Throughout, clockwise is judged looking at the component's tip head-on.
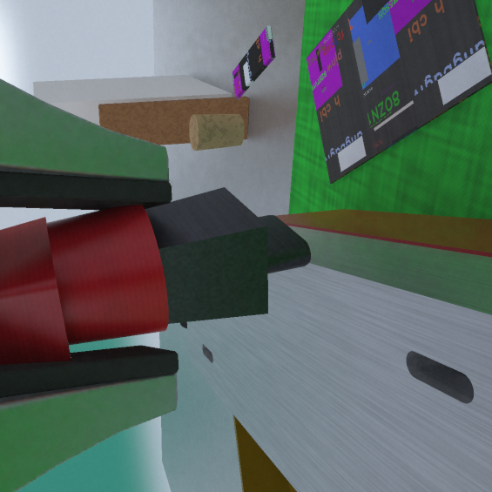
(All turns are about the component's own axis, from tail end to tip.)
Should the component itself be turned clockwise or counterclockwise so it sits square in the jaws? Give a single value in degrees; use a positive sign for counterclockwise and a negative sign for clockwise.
-28
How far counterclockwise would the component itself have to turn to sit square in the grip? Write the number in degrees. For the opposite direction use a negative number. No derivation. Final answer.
-28
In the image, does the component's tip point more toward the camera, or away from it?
Away
